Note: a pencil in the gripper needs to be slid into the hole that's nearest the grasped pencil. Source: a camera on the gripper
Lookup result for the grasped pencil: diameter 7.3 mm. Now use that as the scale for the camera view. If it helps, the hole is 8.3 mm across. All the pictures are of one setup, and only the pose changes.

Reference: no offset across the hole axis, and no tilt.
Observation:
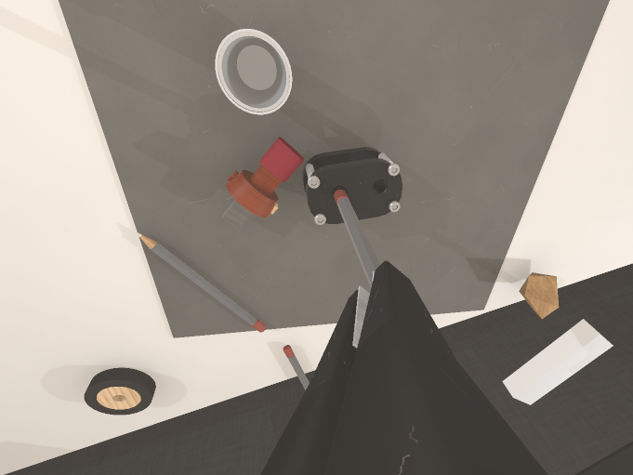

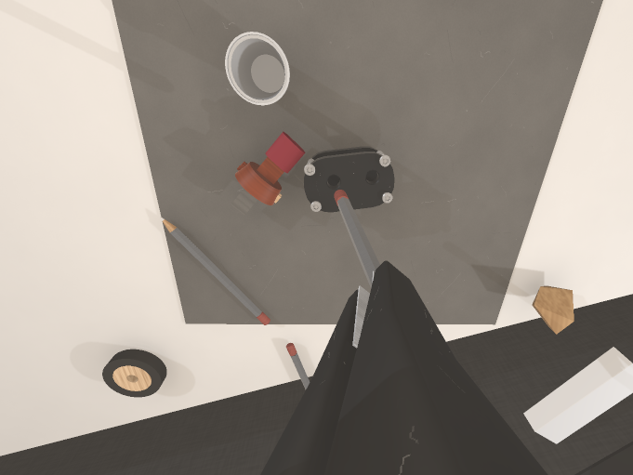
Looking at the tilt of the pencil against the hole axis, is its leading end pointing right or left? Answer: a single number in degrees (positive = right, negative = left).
-8
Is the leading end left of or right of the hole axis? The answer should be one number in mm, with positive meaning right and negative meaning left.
3.1
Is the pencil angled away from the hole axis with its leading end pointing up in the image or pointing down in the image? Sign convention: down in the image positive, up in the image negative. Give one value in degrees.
-7
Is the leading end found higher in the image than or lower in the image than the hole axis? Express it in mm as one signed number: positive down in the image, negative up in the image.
2.6
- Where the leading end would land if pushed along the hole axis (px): (338, 186)
